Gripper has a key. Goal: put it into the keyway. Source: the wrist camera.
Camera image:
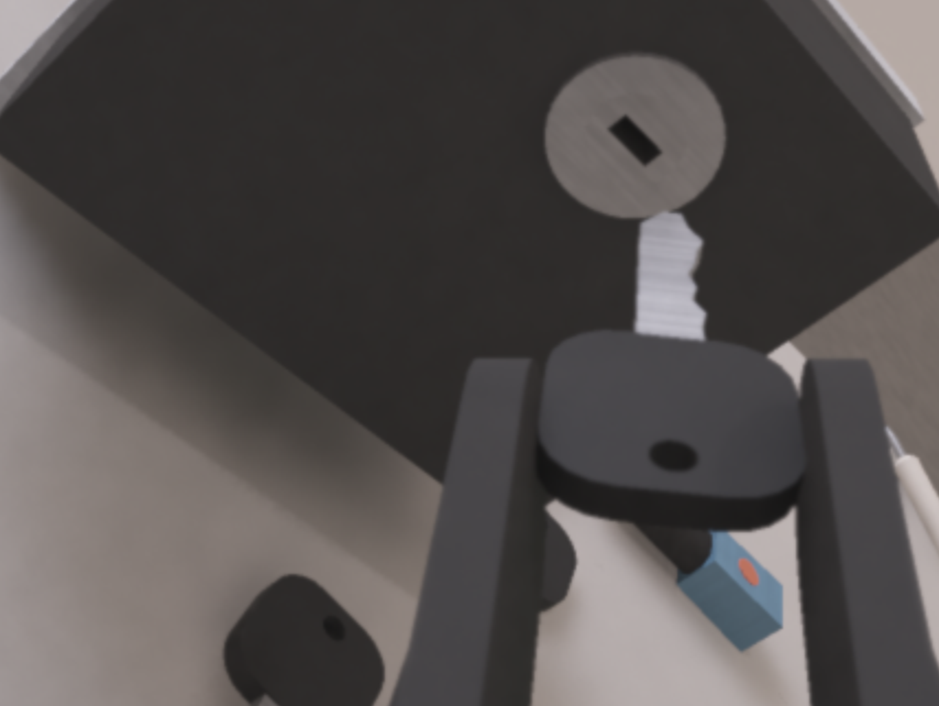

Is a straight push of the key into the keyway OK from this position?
Not yet. Tilt the key's back end 3 deg to the right and 3 deg further from the camera, pivoting on its tip. Turn it 42 deg clockwise, as seen from its back end. Shift the key 3.2 mm to the left and 2.5 mm further from the camera. Then slide it straight in.

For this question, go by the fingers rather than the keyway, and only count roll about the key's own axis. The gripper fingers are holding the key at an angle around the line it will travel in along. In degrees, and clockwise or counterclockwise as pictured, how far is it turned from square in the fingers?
8 degrees, clockwise

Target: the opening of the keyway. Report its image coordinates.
(635, 140)

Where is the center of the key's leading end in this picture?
(670, 224)

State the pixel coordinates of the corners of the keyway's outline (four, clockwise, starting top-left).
(606, 128), (626, 113), (663, 152), (644, 166)

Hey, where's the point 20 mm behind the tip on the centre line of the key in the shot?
(670, 325)

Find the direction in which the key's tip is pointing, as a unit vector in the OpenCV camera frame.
[0.00, -0.55, 0.83]

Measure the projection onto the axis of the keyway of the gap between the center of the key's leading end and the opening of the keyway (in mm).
24.1 mm

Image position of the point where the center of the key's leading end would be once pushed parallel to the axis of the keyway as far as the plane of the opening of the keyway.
(660, 119)

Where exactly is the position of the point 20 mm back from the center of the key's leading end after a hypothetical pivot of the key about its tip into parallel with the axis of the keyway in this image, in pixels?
(681, 335)

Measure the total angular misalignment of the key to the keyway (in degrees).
4 deg
